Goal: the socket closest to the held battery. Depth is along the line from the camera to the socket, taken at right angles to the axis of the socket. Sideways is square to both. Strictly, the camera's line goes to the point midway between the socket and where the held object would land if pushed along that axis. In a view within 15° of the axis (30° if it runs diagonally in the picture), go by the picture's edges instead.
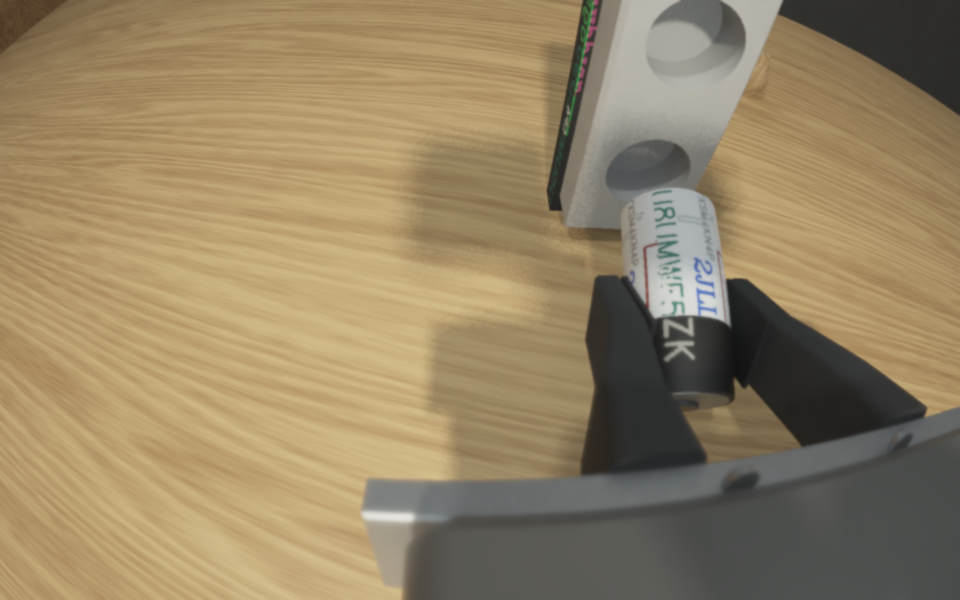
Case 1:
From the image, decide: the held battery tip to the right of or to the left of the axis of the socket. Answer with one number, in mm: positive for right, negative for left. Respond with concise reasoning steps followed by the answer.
Leading end at x=667, y=215, socket at x=648, y=173
Gap along the axis ≈ 18.4 mm
Pushed straight in, it lands at x=651, y=168
Its miss has a component of 4.1 px right
Scale that way ≈ 3.3 px/mm
Offset = 4.1 / 3.3 = 1.2 mm
Answer: 1.2
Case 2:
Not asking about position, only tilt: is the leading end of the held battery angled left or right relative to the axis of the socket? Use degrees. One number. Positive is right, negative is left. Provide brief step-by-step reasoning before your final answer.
Leading end at x=667, y=215
30 mm back along its center line: x=677, y=321
If it were straight, that would be at x=697, y=313
The difference has a component of 22.0 px left
At about 4.11 px/mm, that's 22.0 / 4.11 = 5.4 mm
Its back end leans asin(5.4 / 30) = 10° that way, so its leading end points right
Answer: 10
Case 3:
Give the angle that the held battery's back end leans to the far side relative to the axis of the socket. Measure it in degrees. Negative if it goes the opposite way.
4
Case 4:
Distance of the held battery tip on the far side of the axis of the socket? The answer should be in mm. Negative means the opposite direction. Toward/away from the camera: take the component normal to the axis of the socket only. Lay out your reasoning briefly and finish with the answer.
Leading end at x=667, y=215, socket at x=648, y=173
Gap along the axis ≈ 18.4 mm
Pushed straight in, it lands at x=651, y=168
Its miss has a component of 3.8 px to the near side
Scale that way ≈ 2.35 px/mm
Offset = 3.8 / 2.35 = 1.6 mm
Answer: -1.6
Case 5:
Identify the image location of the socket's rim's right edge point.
x=689, y=159
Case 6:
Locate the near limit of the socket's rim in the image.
x=637, y=143
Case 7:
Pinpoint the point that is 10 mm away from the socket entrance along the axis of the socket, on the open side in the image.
x=657, y=198
